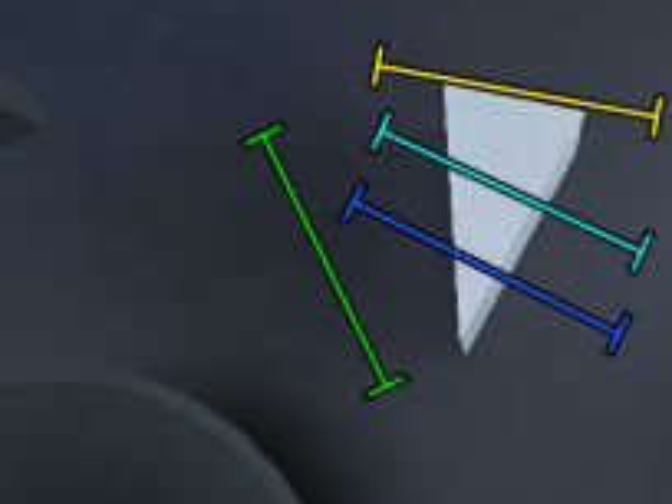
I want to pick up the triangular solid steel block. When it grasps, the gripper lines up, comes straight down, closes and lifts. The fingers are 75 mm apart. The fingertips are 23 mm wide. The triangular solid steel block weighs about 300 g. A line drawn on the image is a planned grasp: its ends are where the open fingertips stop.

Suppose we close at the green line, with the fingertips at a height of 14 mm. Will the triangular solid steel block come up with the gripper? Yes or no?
No
